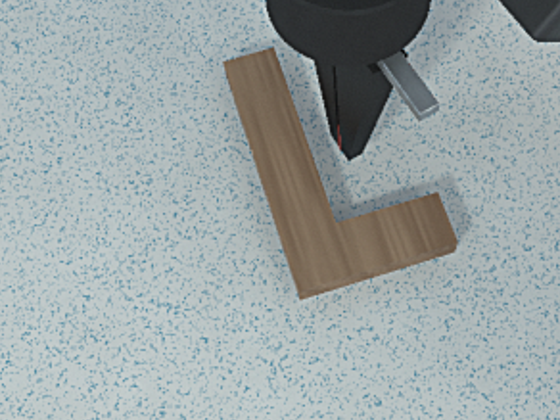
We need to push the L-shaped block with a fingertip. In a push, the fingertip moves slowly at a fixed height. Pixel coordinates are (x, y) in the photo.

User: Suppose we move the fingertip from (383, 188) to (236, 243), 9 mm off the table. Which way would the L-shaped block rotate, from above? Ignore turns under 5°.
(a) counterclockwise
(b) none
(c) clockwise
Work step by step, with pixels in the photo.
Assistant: In the photo, it goes mostly left.
The center of mass is at (316, 188).
The push's line passes below the center of mass.
Pushing left, below the center of mass, turns it clockwise.
Answer: c
